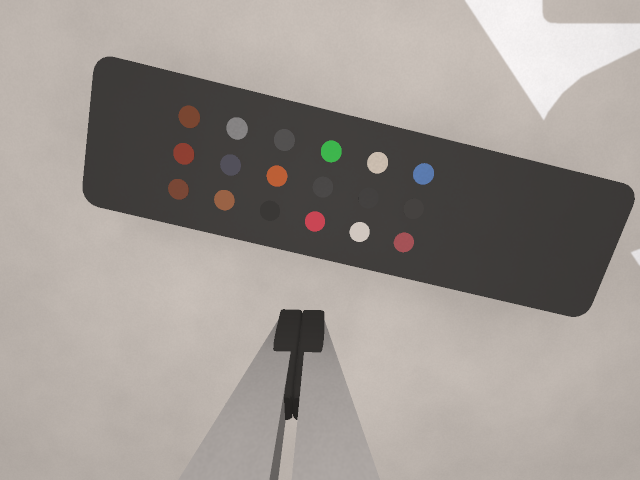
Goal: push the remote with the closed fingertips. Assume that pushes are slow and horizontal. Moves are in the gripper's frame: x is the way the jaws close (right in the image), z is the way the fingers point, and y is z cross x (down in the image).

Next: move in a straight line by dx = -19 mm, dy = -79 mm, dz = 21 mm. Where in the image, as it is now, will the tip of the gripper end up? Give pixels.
[251, 94]

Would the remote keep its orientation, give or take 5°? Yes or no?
No

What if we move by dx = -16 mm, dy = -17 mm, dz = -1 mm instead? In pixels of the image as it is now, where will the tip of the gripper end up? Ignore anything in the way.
[259, 283]

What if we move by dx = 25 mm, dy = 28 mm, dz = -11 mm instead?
[364, 396]
